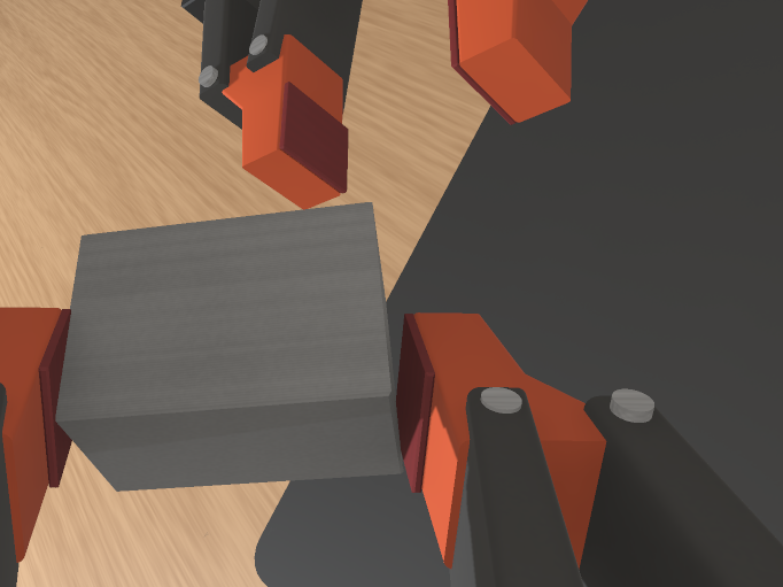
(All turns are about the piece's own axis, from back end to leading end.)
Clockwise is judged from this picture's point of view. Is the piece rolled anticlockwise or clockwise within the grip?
anticlockwise
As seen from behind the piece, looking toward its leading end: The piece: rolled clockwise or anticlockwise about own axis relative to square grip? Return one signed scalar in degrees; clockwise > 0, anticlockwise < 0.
-12
